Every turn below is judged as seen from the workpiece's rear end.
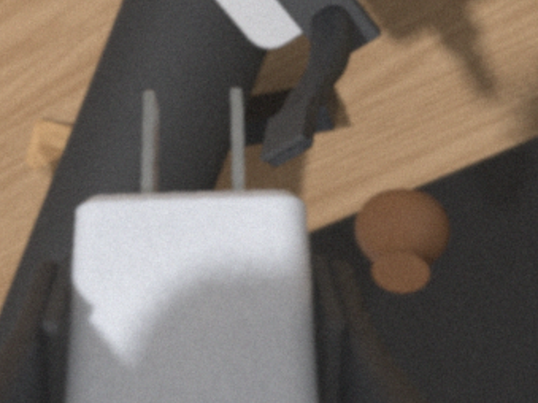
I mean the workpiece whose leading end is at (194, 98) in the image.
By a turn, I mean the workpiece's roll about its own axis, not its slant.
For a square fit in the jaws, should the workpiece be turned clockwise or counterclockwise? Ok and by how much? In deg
clockwise, 4 degrees
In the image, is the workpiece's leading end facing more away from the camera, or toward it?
away
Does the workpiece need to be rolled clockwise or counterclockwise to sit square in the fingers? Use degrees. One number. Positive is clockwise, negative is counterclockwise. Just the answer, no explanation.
+4
